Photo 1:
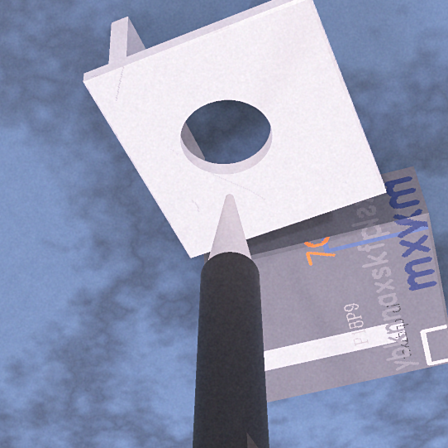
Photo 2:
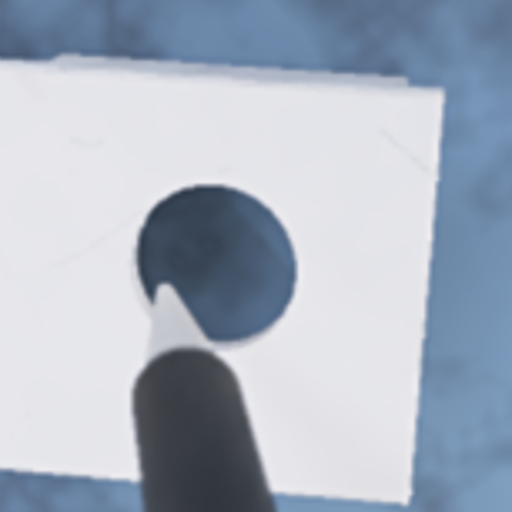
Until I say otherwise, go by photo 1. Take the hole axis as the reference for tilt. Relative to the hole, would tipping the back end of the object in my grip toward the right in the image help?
Yes
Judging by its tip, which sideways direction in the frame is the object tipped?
Right
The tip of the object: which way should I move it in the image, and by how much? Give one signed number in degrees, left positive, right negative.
2°
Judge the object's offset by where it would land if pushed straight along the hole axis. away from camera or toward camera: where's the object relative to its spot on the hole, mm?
away from camera, 2.2 mm
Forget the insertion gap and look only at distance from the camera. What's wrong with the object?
Too far from the camera.
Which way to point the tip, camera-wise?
Toward the camera.
